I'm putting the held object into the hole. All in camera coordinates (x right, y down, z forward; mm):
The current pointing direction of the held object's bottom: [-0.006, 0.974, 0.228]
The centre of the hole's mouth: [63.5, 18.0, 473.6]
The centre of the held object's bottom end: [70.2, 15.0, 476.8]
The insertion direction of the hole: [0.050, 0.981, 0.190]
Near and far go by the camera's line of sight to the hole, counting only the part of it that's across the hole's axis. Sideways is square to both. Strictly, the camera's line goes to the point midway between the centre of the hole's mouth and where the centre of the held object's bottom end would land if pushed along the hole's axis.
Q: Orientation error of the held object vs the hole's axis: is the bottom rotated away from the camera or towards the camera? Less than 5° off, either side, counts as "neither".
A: neither
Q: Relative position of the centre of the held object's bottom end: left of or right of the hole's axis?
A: right
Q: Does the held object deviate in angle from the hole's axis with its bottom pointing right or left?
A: left
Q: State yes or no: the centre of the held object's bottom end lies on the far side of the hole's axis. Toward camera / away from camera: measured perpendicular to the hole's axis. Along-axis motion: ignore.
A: yes
